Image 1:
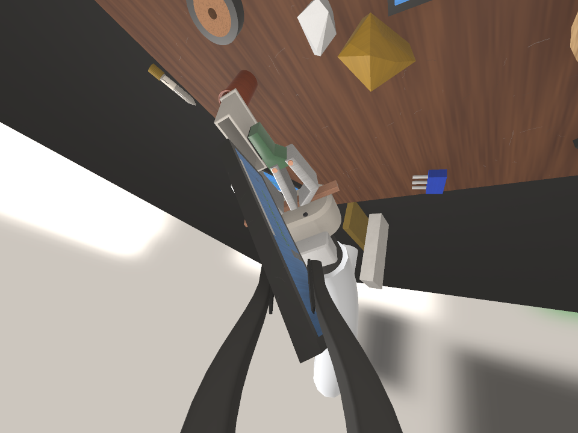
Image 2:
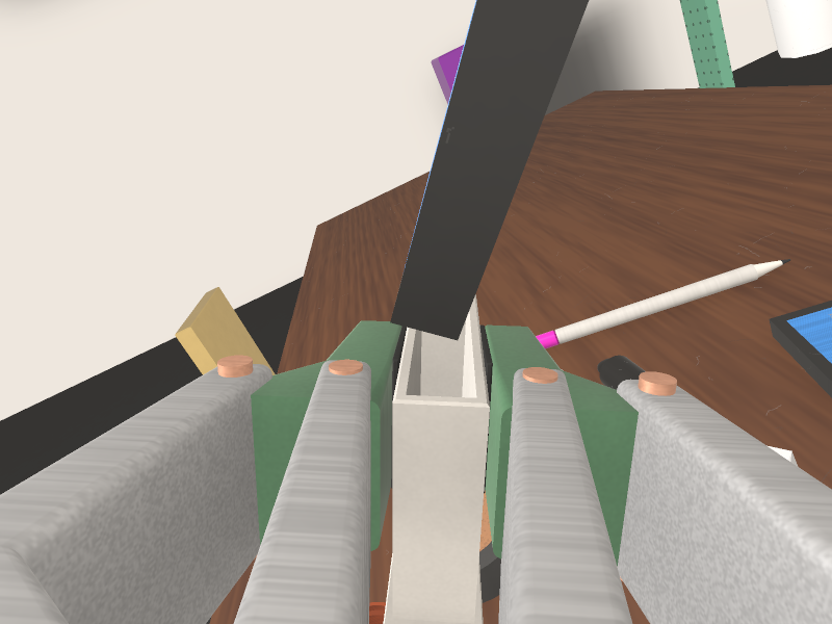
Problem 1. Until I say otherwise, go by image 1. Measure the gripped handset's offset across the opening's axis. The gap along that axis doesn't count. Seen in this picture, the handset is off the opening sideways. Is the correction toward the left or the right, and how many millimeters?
Toward the left, 1 mm
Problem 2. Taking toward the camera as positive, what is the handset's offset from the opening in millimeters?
-2 mm
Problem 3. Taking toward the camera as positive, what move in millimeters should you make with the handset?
2 mm
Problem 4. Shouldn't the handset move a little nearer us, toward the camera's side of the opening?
Yes
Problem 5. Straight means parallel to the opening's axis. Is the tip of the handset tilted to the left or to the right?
The tip is tilted to the left.
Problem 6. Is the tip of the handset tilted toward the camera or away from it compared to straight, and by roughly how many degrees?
Toward the camera, 4°
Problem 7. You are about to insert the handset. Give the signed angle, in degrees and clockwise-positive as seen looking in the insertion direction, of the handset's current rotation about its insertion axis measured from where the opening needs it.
+2°
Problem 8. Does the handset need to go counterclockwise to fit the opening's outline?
Yes
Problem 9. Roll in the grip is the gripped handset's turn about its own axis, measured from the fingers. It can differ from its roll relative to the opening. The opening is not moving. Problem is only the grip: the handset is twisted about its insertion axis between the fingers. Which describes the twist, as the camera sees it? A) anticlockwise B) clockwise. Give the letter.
A
